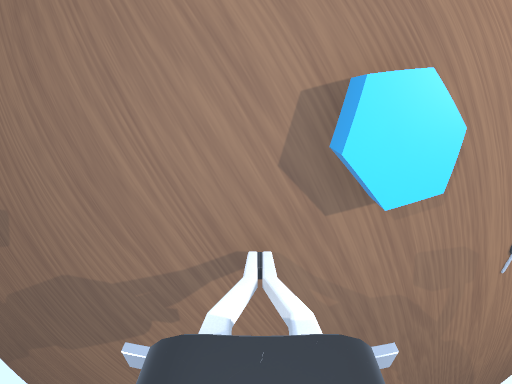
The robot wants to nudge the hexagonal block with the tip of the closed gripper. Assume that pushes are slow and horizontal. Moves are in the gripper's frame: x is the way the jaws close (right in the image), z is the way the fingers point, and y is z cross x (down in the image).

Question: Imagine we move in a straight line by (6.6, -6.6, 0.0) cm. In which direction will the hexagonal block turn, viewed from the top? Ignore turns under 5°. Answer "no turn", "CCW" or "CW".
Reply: no turn

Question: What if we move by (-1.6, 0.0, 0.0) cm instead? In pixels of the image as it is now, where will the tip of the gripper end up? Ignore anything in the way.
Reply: (234, 257)

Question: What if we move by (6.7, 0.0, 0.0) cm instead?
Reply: (360, 254)
